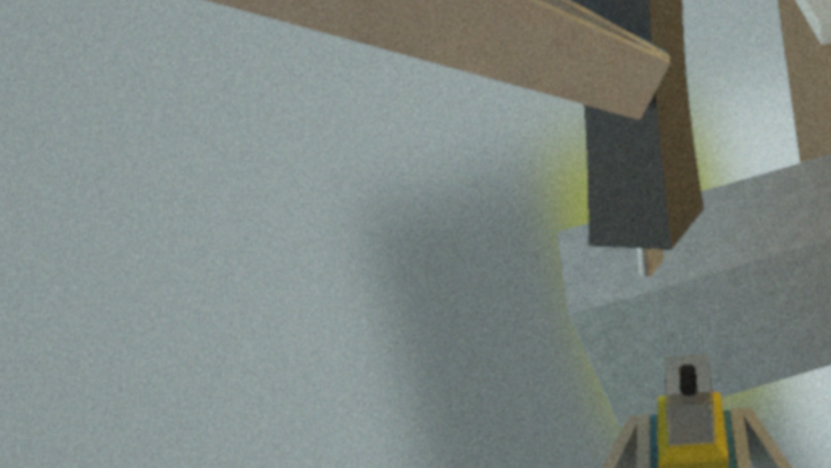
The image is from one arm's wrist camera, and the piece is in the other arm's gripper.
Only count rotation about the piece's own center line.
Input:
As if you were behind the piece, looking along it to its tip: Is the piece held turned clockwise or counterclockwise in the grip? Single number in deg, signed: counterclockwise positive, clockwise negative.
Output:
-21
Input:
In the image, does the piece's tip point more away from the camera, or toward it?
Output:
away
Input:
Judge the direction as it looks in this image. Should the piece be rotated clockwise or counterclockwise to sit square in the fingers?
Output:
counterclockwise
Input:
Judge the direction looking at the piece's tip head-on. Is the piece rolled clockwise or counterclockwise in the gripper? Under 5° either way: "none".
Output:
counterclockwise
